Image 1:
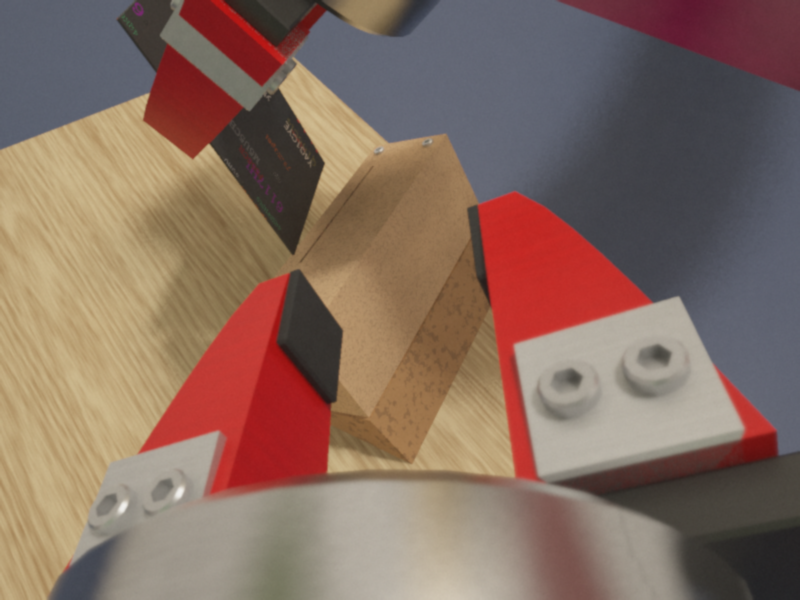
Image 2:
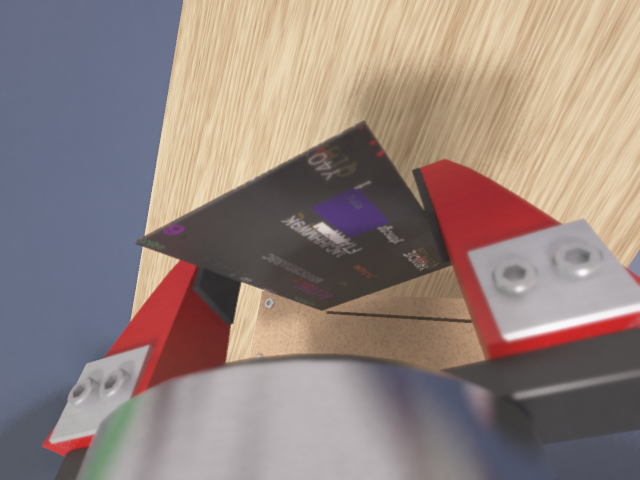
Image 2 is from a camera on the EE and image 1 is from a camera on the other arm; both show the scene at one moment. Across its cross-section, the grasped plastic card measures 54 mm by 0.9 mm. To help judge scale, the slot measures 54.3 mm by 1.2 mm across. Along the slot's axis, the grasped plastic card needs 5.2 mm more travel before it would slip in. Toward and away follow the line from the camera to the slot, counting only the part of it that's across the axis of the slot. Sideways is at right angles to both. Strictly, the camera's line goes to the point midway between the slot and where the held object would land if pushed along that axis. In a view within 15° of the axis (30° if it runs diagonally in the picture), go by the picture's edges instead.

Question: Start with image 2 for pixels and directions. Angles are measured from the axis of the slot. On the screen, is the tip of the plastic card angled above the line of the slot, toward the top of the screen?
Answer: Yes
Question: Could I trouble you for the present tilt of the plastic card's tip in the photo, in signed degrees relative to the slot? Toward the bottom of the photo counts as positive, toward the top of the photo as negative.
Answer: -2.5°
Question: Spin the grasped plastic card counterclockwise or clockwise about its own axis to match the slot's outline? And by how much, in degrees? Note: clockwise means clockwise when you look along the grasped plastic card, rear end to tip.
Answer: 20.3° clockwise
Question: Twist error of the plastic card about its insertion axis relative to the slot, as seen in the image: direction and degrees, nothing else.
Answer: counterclockwise 20.3°
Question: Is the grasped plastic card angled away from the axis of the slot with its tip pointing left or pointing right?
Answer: right
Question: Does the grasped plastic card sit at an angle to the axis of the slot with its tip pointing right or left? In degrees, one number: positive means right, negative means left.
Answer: 3.0
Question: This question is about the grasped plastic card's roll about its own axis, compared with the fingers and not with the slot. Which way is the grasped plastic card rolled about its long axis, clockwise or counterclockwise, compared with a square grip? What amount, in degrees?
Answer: 1.4° counterclockwise
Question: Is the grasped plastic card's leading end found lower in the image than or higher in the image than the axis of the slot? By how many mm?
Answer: 9.7 mm higher
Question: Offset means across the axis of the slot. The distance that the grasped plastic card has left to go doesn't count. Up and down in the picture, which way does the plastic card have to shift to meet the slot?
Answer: Down
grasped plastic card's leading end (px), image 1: (310, 205)
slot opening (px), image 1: (338, 211)
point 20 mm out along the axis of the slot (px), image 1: (310, 166)
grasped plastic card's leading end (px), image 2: (385, 287)
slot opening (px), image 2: (393, 316)
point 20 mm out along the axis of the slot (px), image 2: (376, 304)
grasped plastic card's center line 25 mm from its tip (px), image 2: (359, 270)
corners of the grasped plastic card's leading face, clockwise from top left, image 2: (324, 307), (453, 262), (454, 264), (325, 310)
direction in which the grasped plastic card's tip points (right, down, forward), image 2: [0.47, 0.30, 0.83]
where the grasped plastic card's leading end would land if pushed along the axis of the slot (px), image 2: (389, 291)
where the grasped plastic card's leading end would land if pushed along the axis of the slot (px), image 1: (317, 216)
